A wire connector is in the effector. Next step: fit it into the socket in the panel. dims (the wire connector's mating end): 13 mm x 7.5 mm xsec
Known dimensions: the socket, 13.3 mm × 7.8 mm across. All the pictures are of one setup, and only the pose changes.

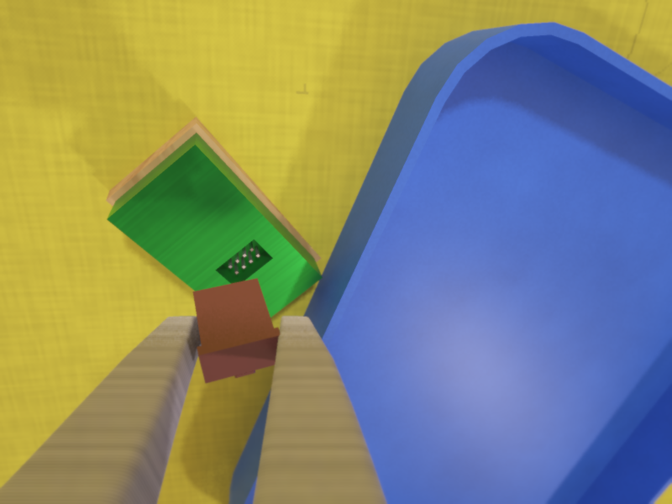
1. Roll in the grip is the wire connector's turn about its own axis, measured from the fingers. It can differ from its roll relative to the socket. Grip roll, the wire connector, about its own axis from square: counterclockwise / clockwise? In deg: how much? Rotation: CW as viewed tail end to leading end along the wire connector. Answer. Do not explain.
clockwise, 2°

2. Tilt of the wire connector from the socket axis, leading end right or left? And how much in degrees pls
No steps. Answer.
left, 6°

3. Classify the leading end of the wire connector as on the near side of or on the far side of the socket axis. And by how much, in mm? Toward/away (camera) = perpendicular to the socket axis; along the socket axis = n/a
near side, 6.6 mm

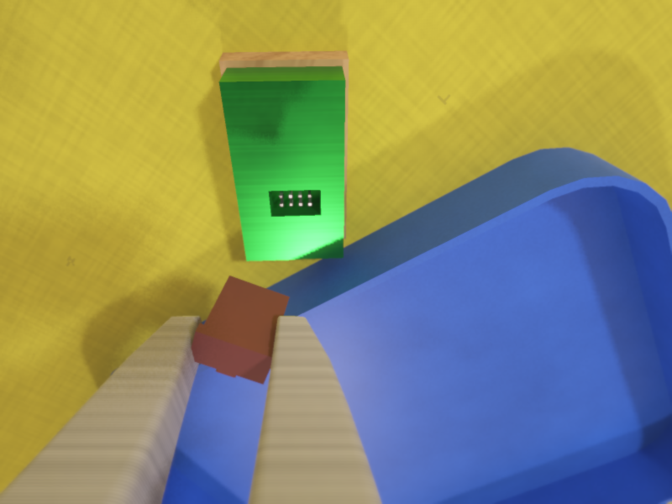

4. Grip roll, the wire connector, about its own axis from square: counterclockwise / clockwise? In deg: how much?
clockwise, 20°

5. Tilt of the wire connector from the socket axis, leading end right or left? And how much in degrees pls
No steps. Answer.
right, 10°

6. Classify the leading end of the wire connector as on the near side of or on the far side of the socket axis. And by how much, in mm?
far side, 5.8 mm

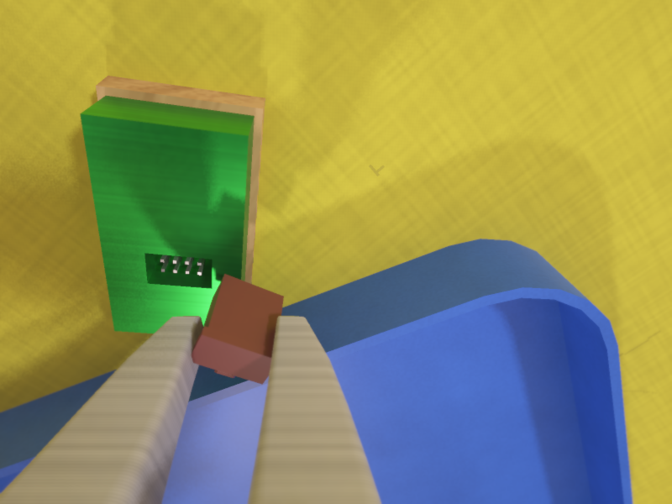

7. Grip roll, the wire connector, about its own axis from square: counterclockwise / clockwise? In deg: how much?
clockwise, 28°

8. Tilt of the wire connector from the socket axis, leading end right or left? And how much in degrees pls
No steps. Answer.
right, 2°
